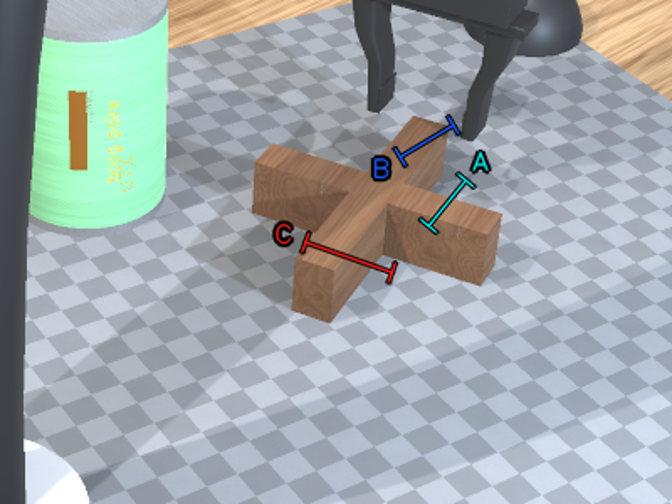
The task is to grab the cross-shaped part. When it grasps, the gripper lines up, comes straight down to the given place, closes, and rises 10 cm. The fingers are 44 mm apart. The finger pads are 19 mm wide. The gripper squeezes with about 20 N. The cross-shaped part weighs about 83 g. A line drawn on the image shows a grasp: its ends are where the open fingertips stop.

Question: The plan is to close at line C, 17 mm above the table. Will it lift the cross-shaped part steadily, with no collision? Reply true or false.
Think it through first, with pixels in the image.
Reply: Open fingertips: (305, 242) and (392, 272)
Way in: clear.
The fingers overlap it by 13 mm from their tips.
Width at the pads: 20 mm
Once gripped, the pads press on it head-on.
Weight: about 83 g
Center of mass: (374, 213), 41 mm horizontally from the middle of where it's gripped
The pads can hold that.
Answer: true
